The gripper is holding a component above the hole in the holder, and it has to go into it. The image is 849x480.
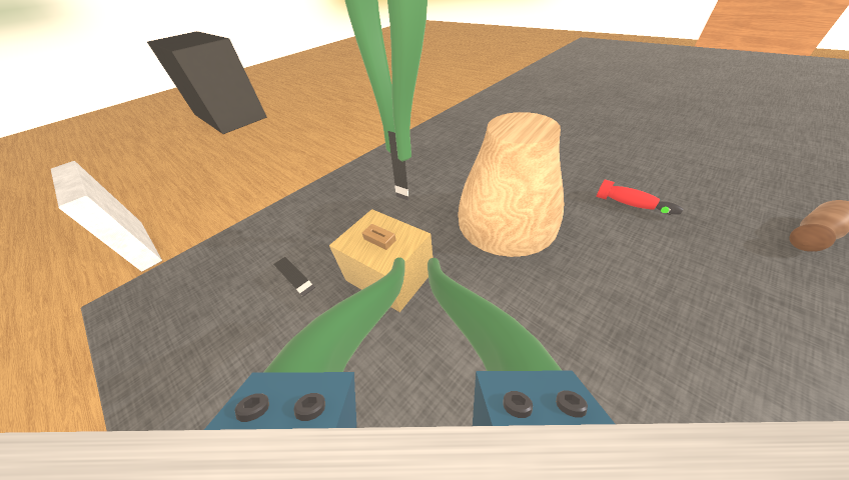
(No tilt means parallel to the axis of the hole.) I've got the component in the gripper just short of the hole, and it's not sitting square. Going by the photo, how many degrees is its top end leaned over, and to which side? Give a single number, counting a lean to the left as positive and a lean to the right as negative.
-3°
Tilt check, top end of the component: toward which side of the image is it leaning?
Right
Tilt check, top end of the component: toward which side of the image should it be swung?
Left
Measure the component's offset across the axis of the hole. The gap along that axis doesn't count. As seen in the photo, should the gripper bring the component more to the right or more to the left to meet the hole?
It should bring it more to the left.
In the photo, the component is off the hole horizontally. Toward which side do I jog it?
The left side
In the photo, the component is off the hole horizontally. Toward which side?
The right side
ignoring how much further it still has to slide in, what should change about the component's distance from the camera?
make it closer
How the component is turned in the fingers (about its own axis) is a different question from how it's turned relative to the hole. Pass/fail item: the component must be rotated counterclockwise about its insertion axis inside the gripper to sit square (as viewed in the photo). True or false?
False
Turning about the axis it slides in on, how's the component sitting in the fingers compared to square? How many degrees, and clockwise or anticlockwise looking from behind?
23 degrees anticlockwise
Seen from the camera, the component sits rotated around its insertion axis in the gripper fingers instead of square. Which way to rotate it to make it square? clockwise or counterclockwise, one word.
clockwise
